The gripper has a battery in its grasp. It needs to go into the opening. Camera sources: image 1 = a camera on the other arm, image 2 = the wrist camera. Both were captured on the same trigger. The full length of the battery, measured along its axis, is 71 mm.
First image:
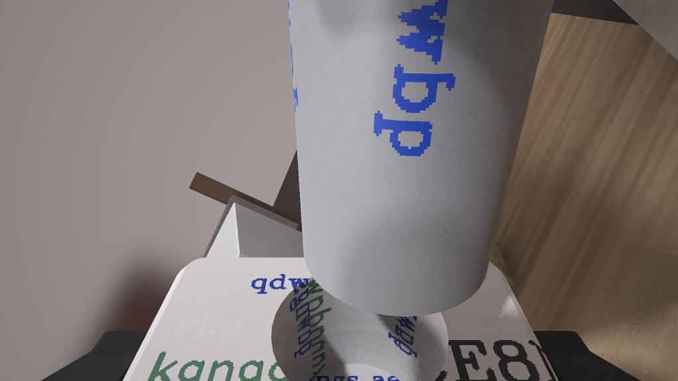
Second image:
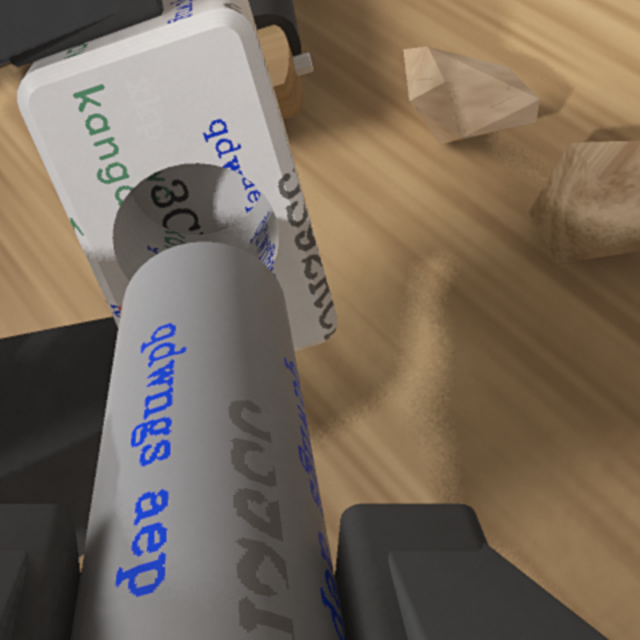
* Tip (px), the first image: (393, 249)
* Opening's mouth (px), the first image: (359, 325)
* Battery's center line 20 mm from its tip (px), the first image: (407, 77)
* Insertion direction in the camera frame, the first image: [0.00, 0.86, 0.51]
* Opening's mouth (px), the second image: (195, 240)
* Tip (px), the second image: (204, 312)
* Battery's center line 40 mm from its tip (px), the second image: (207, 570)
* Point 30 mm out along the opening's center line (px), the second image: (194, 371)
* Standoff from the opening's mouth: 13.1 mm
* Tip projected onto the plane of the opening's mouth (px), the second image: (203, 262)
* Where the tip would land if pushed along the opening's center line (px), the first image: (386, 325)

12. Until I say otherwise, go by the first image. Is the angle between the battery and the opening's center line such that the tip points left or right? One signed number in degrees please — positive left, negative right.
0
